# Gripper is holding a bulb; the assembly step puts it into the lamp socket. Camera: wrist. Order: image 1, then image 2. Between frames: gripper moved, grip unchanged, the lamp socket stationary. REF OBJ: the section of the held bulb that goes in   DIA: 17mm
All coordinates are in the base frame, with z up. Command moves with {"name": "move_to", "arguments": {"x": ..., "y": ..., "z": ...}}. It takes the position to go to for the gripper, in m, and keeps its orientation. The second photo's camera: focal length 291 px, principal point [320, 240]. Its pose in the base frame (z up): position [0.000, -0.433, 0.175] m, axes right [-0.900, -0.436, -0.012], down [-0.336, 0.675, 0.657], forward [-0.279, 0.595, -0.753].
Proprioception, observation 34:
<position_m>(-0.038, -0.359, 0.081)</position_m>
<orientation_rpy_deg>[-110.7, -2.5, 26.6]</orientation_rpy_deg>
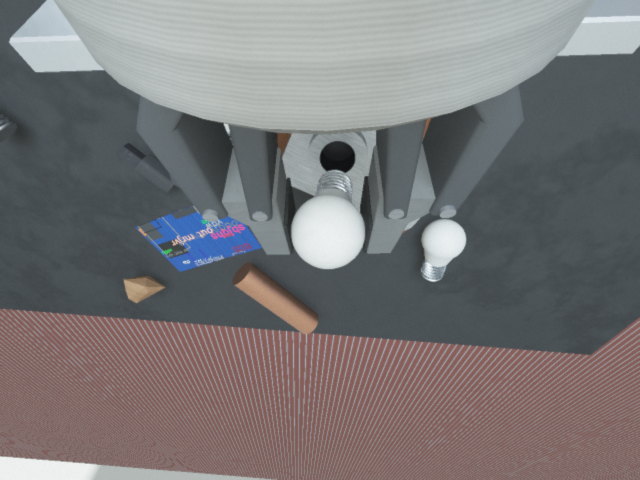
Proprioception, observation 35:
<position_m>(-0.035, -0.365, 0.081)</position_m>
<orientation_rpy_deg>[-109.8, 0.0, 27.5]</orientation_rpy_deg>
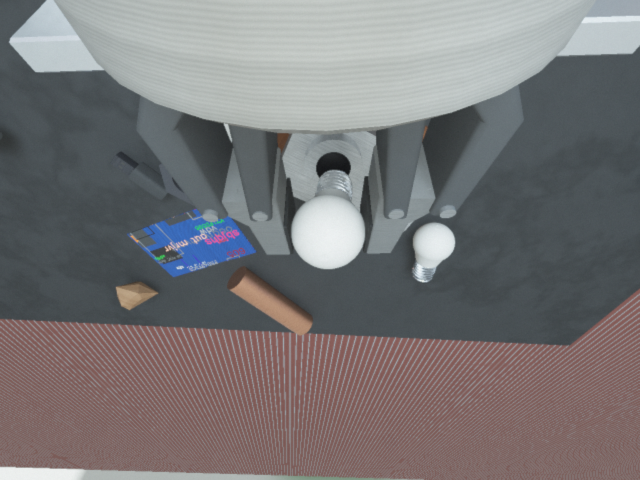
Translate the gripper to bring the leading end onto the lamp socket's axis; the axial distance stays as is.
{"name": "move_to", "arguments": {"x": -0.035, "y": -0.364, "z": 0.081}}
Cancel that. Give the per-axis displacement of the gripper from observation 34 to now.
(0.003, -0.006, 0.000)
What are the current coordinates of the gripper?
(-0.035, -0.365, 0.081)
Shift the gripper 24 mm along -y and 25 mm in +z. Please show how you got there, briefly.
Now at (-0.035, -0.365, 0.081)
Move by (0.000, -0.024, 0.025)
x: -0.035 + 0.000 = -0.035
y: -0.365 - 0.024 = -0.389
z: 0.081 + 0.025 = 0.106
Answer: {"name": "move_to", "arguments": {"x": -0.035, "y": -0.389, "z": 0.106}}
